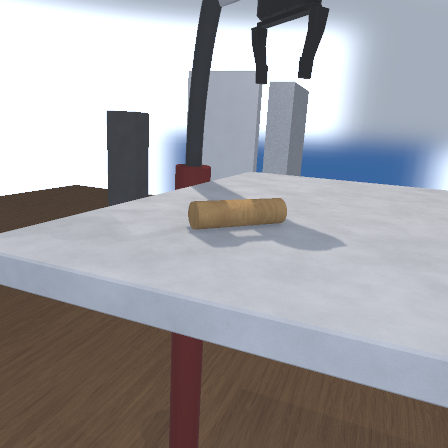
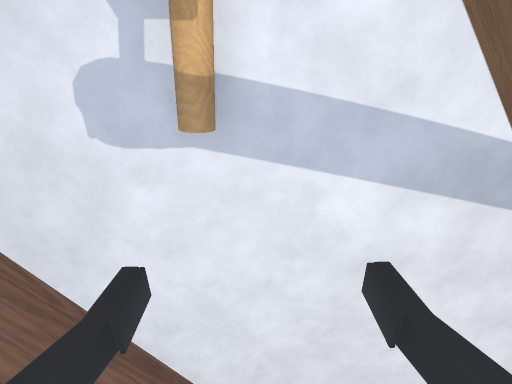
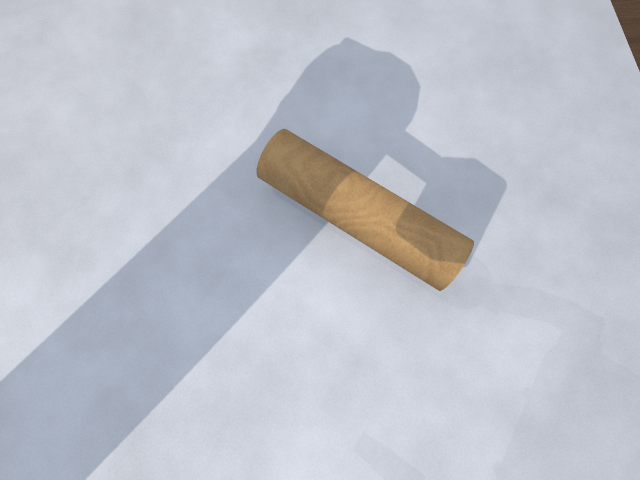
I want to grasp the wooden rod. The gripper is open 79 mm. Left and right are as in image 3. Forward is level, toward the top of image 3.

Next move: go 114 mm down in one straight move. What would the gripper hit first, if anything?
Nothing
